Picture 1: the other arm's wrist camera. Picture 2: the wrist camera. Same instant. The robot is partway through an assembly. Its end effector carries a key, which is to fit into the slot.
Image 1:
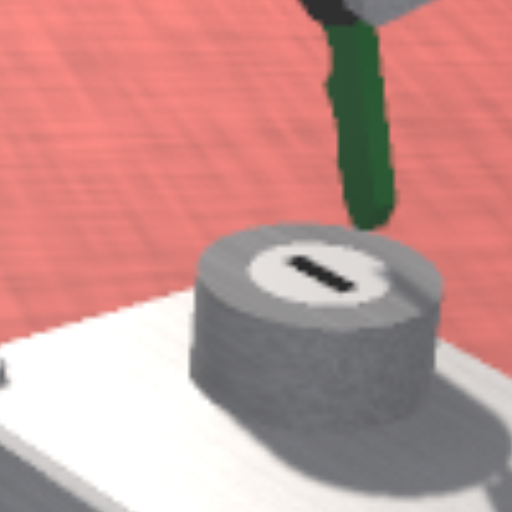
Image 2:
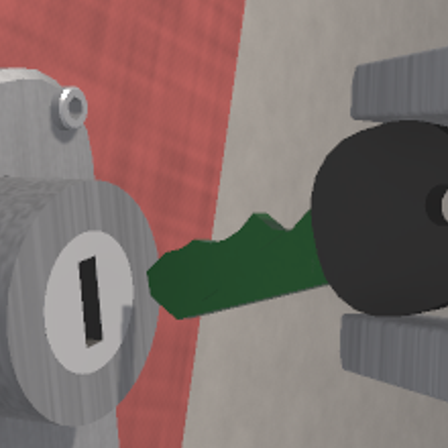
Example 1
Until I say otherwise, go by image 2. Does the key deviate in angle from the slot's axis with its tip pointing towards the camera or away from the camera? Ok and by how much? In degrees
Away, 6°

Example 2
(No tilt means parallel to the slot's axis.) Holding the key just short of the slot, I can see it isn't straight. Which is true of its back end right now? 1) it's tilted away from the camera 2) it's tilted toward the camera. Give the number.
2

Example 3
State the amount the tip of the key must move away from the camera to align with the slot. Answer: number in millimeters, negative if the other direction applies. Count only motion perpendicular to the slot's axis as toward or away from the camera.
-6.3

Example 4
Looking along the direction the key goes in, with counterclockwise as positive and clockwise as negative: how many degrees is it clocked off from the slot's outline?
-14°
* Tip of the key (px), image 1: (369, 227)
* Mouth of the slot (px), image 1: (320, 274)
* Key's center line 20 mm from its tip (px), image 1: (347, 41)
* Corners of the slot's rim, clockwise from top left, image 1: (281, 261), (301, 255), (361, 287), (340, 294)
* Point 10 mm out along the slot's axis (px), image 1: (329, 186)
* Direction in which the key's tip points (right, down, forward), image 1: [0.10, 0.97, 0.21]
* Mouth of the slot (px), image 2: (90, 301)
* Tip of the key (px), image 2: (156, 283)
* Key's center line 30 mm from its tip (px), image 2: (392, 221)
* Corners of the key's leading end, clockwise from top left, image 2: (146, 271), (161, 270), (165, 295), (150, 296)
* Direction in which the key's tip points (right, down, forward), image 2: [-0.85, 0.26, 0.47]
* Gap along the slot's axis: 3.7 mm
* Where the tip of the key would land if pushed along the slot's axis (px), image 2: (128, 281)
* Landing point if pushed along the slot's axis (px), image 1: (366, 258)
